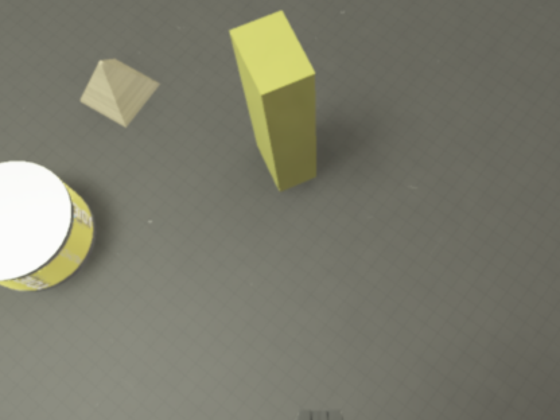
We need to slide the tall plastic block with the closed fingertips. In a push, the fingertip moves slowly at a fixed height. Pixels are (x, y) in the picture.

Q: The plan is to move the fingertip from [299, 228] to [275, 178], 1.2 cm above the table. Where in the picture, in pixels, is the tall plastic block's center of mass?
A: [280, 116]

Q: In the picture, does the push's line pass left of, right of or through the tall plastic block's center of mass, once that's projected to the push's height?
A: Left of it

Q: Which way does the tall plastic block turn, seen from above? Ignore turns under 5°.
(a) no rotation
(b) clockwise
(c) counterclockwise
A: b
